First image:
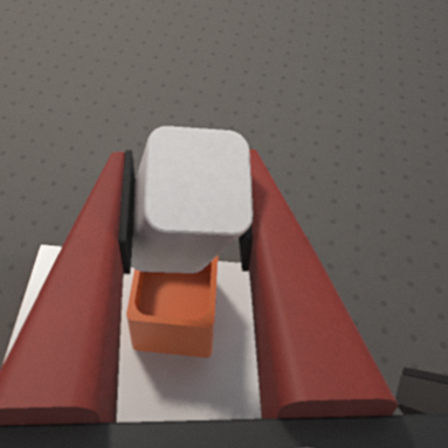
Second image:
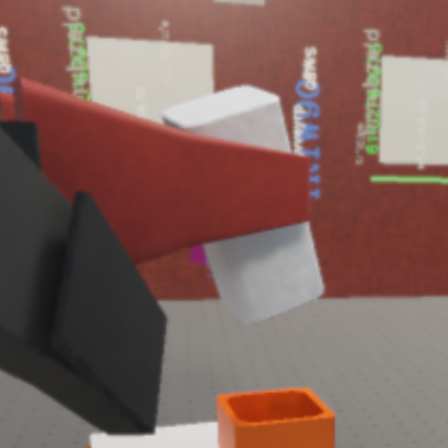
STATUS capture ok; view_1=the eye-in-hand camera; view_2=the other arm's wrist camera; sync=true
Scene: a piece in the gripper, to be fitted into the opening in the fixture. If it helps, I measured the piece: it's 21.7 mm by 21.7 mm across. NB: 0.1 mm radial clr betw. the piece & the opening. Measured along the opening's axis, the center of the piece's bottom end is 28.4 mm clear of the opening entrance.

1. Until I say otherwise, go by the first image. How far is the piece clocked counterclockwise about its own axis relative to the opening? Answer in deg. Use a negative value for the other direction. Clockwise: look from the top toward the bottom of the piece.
7
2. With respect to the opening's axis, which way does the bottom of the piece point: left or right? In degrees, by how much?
left, 9°
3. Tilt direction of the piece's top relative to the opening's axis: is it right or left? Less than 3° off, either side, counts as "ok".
right
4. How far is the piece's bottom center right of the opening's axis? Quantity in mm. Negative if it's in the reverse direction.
-1.2
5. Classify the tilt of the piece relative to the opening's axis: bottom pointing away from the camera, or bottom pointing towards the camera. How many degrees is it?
away, 19°
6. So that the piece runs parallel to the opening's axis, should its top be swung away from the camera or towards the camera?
away
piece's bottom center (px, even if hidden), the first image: (167, 229)
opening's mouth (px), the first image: (174, 280)
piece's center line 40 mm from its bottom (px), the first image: (193, 187)
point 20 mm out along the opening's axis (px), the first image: (172, 246)
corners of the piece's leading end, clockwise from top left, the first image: (131, 189), (205, 193), (205, 272), (126, 269)
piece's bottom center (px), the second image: (272, 295)
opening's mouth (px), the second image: (274, 405)
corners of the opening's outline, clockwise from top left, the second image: (223, 396), (303, 389), (328, 415), (241, 424)
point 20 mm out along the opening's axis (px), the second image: (273, 329)
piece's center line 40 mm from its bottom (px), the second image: (226, 135)
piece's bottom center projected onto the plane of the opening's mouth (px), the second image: (273, 404)
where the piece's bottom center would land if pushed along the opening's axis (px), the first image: (170, 280)
